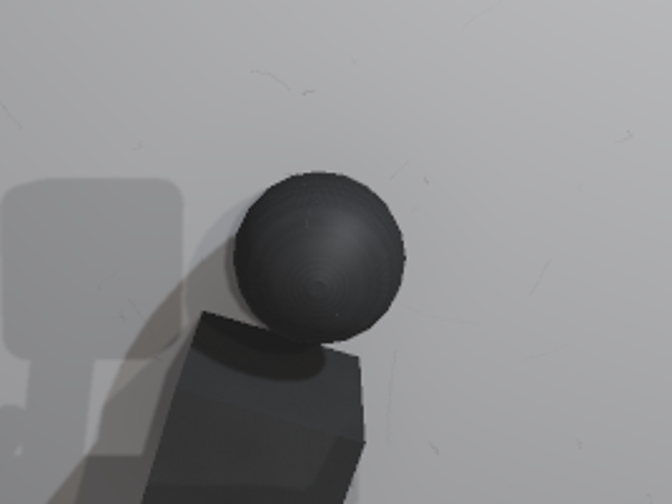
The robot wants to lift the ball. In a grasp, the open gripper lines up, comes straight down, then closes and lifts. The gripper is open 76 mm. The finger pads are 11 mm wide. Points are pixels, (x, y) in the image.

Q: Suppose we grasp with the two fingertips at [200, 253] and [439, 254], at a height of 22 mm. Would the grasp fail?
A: No
